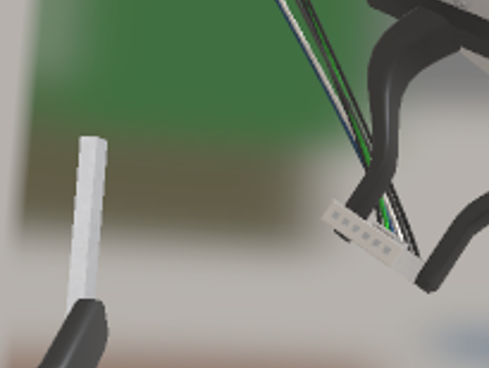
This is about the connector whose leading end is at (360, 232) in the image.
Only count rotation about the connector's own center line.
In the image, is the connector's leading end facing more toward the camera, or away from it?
toward
